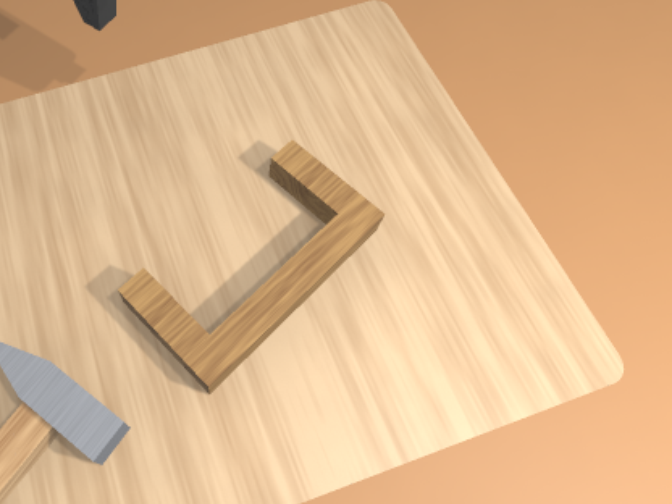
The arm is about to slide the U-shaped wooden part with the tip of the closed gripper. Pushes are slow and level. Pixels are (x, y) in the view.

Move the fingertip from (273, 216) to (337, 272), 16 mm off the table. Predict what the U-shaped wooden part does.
It slides, and turns clockwise by about 20° (seen from above).
